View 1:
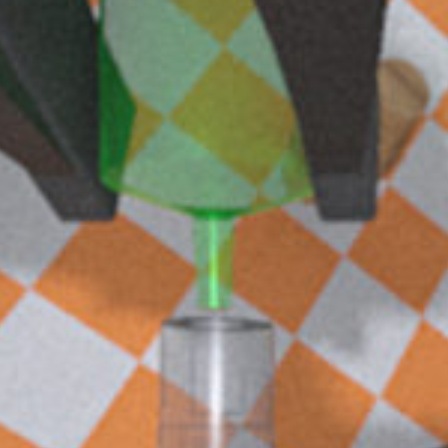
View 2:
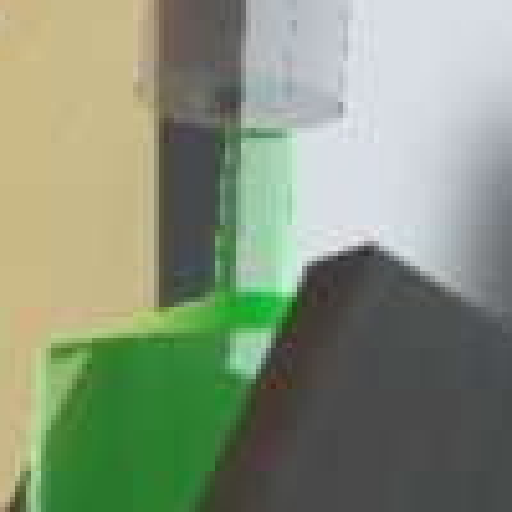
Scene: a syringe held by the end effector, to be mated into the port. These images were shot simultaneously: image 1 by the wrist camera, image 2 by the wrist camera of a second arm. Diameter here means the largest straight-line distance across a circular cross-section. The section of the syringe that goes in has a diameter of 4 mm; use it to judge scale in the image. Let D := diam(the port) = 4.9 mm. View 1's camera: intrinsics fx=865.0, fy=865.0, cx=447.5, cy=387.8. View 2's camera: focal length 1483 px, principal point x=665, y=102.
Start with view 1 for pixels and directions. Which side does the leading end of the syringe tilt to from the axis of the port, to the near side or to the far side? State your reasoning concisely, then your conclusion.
Leading end at x=214, y=308
20 mm back along its center line: x=211, y=101
If it were straight, that would be at x=216, y=105
The difference has a component of 4.1 px to the near side
At about 3.88 px/mm, that's 4.1 / 3.88 = 1.1 mm
Its back end leans asin(1.1 / 20) = 3° that way, so its leading end points to the far side
=> far side

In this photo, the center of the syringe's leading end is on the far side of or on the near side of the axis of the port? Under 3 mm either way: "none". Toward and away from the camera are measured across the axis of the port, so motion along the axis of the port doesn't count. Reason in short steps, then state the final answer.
View 1: leading end at x=214, y=308, port at x=218, y=324
View 2: leading end at x=259, y=131, port at x=239, y=102
Let g be the gap along the axis, d the offset away from view 1's camera, and s the offset to the right in view 1
s ≈ -0.4 mm
In view 1 it looks 1.5 mm out along the axis: 0.99 g - 0.13 d = 1.5
In view 2 it looks 1.2 mm across the axis (right is positive): -0.99 d + 0.14 s = 1.2
Solving: g = 1.3 mm, d = -1.3 mm
=> none

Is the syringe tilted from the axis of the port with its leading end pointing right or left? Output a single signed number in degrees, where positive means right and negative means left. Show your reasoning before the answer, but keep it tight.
Leading end at x=214, y=308
20 mm back along its center line: x=211, y=101
If it were straight, that would be at x=216, y=105
The difference has a component of 5.2 px left
At about 10.7 px/mm, that's 5.2 / 10.7 = 0.5 mm
Its back end leans asin(0.5 / 20) = 1° that way, so its leading end points right
=> 1
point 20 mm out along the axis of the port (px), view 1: x=220, y=124
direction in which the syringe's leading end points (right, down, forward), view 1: [0.02, 1.00, 0.00]
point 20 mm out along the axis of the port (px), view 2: x=202, y=490
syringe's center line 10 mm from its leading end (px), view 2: x=252, y=319
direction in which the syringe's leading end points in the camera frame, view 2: [-0.04, -0.96, 0.27]
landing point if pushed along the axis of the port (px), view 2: x=261, y=107
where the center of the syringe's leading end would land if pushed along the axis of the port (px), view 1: x=214, y=322

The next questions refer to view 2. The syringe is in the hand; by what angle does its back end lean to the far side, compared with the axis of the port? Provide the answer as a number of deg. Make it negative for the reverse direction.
2
